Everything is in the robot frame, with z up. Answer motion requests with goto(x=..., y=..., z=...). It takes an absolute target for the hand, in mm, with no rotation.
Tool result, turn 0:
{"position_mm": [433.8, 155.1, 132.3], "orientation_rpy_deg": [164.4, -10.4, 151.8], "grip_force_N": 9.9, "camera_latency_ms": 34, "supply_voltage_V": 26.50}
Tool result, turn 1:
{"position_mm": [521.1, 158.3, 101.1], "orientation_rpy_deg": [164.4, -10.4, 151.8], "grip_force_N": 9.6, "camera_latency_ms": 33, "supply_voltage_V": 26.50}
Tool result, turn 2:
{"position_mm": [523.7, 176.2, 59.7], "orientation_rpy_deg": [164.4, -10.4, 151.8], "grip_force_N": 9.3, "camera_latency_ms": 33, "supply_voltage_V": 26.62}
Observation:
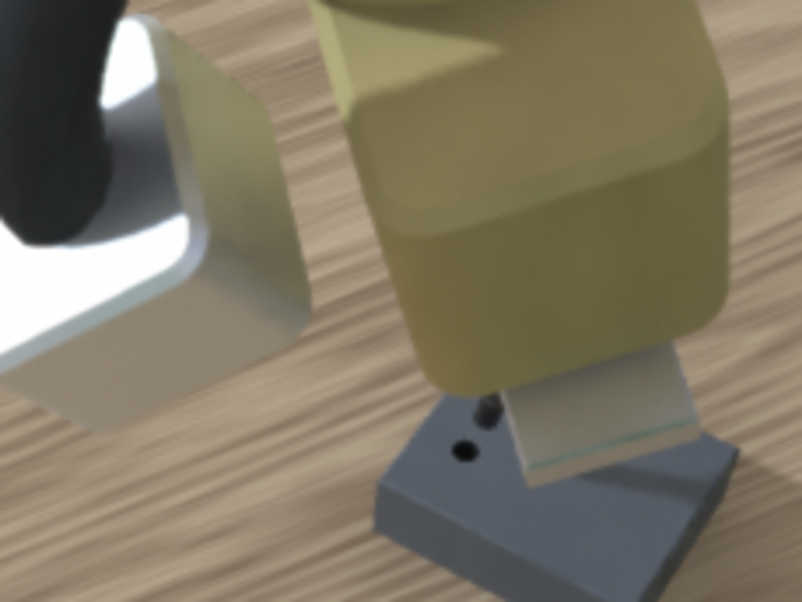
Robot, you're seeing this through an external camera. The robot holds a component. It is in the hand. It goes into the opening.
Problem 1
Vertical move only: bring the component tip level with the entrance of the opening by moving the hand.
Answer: goto(x=523.7, y=176.2, z=48.5)
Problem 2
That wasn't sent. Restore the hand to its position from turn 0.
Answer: goto(x=433.8, y=155.1, z=132.3)
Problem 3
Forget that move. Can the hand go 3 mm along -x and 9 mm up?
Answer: goto(x=520.7, y=176.2, z=68.7)
